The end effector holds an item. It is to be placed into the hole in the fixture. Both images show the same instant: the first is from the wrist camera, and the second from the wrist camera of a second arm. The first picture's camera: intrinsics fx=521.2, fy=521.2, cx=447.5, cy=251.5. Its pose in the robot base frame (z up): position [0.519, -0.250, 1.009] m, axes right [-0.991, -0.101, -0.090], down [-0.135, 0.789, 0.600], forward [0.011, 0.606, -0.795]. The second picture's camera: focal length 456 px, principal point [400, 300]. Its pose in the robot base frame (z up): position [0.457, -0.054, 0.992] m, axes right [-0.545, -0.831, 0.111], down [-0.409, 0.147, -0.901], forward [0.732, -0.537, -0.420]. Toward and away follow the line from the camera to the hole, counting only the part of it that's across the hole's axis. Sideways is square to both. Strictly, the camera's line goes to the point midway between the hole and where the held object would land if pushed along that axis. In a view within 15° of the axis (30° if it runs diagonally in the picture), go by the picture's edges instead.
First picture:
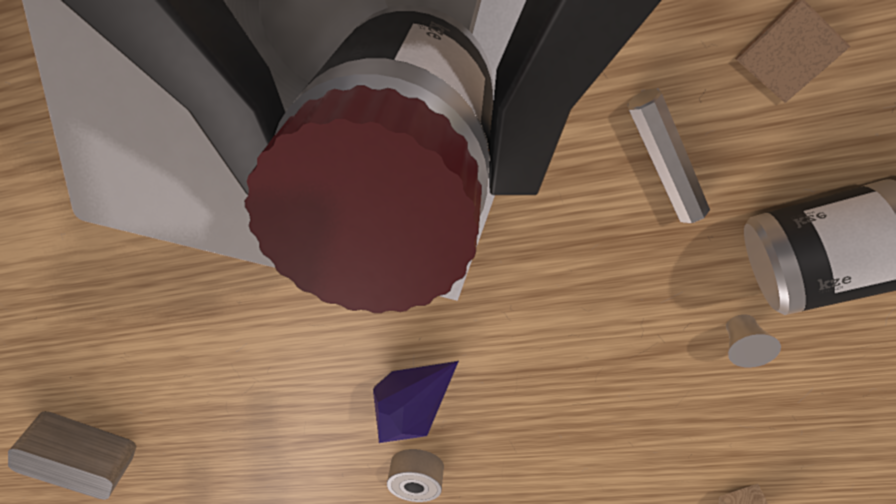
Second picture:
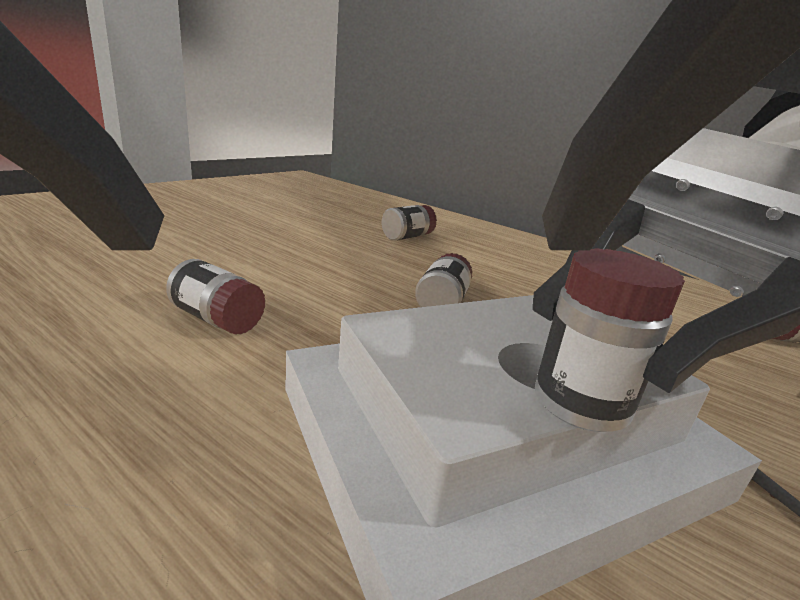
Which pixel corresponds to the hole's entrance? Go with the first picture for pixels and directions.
[308, 40]
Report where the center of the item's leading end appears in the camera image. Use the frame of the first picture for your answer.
[415, 87]
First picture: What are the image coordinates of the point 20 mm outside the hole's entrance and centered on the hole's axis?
[278, 67]
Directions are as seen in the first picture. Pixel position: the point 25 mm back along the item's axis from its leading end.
[397, 133]
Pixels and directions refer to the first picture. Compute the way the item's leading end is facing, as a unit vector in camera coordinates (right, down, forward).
[0.09, -0.62, 0.78]
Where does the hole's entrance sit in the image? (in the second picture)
[543, 366]
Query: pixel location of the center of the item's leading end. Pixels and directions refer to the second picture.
[581, 402]
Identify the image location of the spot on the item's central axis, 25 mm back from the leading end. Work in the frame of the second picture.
[599, 349]
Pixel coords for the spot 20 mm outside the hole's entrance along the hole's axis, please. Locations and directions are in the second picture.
[555, 327]
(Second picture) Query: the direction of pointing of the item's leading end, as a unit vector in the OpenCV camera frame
[-0.10, 0.90, 0.43]
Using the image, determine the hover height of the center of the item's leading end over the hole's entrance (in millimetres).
0.5
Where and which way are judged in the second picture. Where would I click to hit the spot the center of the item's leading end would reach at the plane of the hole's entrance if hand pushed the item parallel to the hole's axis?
[580, 403]
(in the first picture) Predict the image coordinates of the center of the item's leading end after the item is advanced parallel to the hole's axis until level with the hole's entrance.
[415, 86]
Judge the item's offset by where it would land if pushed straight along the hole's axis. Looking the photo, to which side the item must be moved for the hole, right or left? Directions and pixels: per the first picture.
Left
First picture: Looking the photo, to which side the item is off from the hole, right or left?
Right
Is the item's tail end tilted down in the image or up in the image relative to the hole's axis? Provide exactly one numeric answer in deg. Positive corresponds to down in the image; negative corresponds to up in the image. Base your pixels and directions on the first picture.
1
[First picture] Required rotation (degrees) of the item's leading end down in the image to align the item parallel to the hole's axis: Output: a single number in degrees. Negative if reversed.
1
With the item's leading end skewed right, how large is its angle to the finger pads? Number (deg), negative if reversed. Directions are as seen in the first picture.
5
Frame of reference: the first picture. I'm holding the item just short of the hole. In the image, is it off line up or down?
down
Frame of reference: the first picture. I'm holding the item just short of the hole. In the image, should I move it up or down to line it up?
up
